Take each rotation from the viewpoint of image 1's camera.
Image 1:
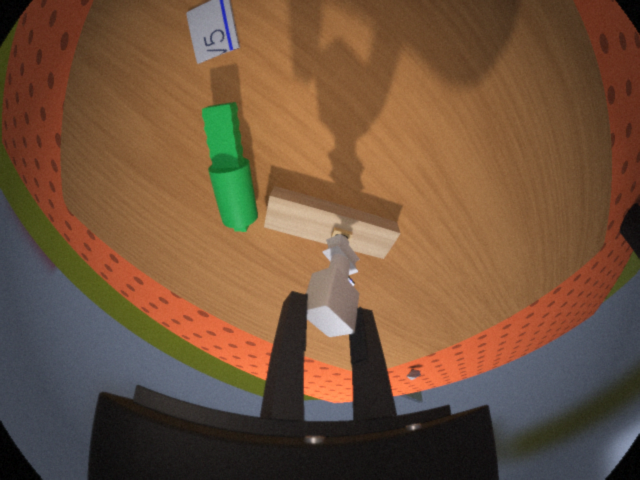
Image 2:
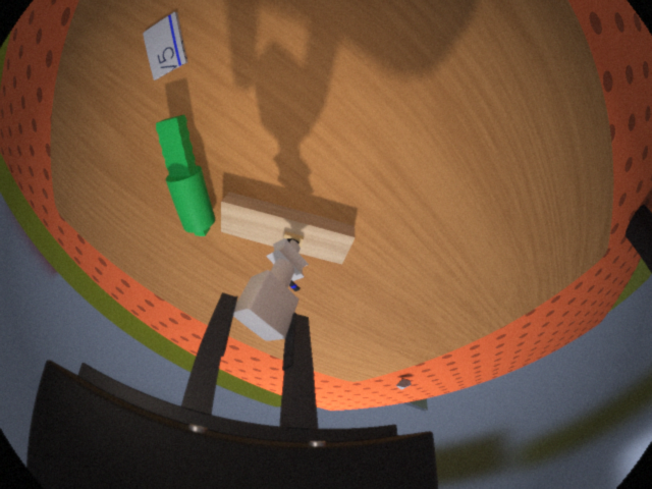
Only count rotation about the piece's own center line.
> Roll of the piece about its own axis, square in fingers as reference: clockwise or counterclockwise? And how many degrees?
27 deg clockwise
